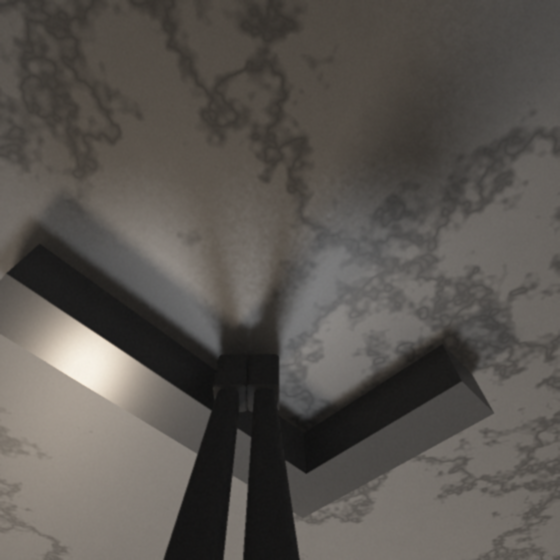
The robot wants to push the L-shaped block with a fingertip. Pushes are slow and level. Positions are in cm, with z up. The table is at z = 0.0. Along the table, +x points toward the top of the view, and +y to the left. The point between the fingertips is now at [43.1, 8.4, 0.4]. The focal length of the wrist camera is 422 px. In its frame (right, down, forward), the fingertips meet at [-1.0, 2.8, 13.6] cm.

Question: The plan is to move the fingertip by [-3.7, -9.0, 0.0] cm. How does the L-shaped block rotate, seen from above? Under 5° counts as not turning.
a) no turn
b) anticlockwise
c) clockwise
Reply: c
